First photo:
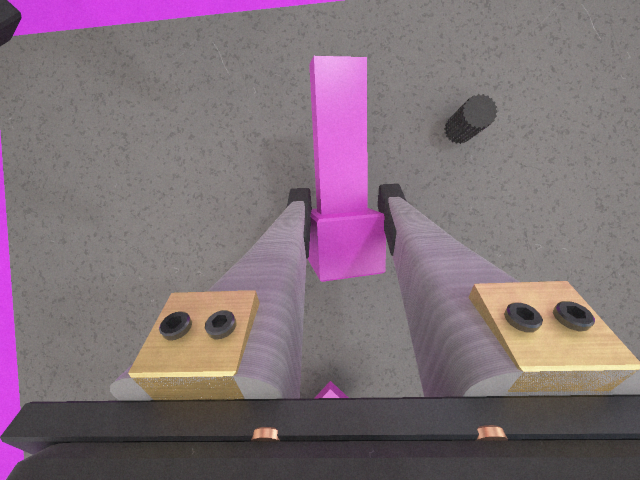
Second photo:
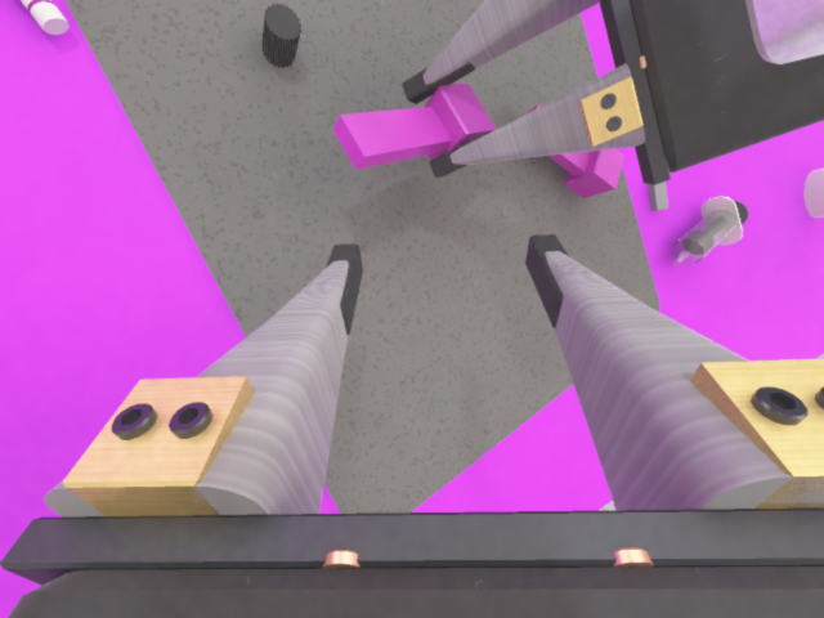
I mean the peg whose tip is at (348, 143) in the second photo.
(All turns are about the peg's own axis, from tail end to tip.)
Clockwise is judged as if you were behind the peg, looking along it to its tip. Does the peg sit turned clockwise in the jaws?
Yes
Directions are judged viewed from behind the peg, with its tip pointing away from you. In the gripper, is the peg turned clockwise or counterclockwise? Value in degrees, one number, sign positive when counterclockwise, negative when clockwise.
-15
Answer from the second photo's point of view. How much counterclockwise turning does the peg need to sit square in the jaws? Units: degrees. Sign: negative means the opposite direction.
-15
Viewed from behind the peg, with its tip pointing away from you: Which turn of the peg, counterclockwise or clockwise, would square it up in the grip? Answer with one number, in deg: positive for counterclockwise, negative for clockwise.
15
